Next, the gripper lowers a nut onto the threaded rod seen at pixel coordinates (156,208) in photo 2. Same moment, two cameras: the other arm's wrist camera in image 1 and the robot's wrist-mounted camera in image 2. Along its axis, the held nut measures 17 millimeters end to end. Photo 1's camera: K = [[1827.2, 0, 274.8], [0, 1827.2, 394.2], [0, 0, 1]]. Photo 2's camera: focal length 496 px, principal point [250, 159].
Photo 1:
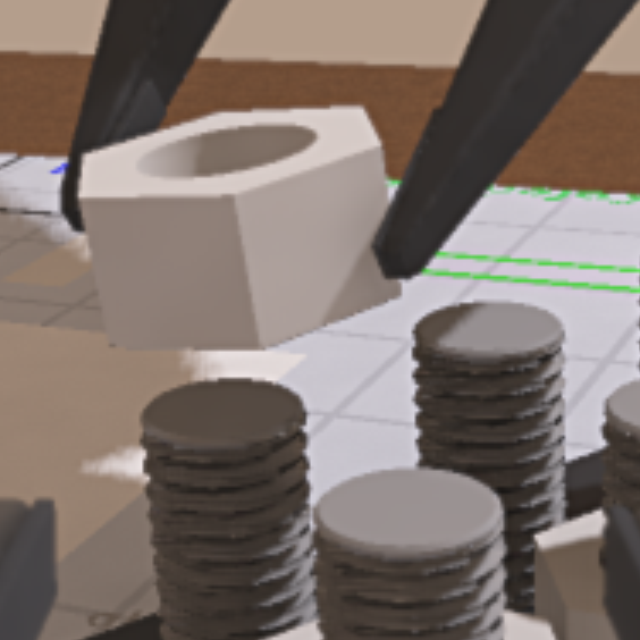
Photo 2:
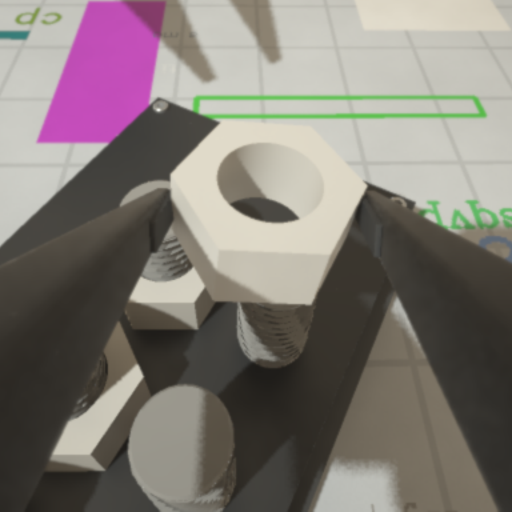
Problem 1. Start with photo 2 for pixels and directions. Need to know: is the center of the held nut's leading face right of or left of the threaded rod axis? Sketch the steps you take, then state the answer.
Leading end at [259, 233], threaded rod at [156, 208]
Gap along the axis ≈ 14.2 mm
Pushed straight on, it lands at [257, 268]
Its miss has a component of 95.6 px right
Scale that way ≈ 4.14 px/mm
Offset = 95.6 / 4.14 = 23.1 mm
=> right

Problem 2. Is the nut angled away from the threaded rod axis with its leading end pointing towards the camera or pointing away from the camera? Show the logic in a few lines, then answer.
Leading end at [259, 233]
10 mm back along its center line: [266, 203]
If it were straight, that would be at [261, 205]
The difference has a component of 1.3 px away from the camera
At about 4.13 px/mm, that's 1.3 / 4.13 = 0.3 mm
Its top leans asin(0.3 / 10) = 2° that way, so its leading end points towards the camera
=> towards

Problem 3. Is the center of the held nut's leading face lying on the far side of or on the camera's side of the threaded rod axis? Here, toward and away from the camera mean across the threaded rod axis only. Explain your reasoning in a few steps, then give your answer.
Photo 2: leading end at [259, 233], threaded rod at [156, 208]
Photo 1: leading end at [251, 296], threaded rod at [406, 505]
Let g be the gap along the axis, d the offset away from photo 2's camera, and s the offset to the right in photo 2
s ≈ 23.1 mm
In photo 2 it looks -9.8 mm out along the axis: 0.61 g + 0.78 d - 0.12 s = -9.8
In photo 1 it looks 24.0 mm out along the axis: 0.9 g - 0.41 d + 0.12 s = 24.0
Solving: g = 14.4 mm, d = -20.2 mm
=> camera's side

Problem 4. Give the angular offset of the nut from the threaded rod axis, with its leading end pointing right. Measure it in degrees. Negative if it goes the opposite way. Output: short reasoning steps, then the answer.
Leading end at [259, 233]
10 mm back along its center line: [266, 203]
If it were straight, that would be at [261, 205]
The difference has a component of 4.6 px right
At about 5.06 px/mm, that's 4.6 / 5.06 = 0.9 mm
Its top leans asin(0.9 / 10) = 5° that way, so its leading end points left
=> -5
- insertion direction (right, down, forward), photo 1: [0.06, 0.93, 0.37]
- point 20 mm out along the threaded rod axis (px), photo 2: [145, 154]
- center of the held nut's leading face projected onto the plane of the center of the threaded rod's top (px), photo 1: [260, 412]
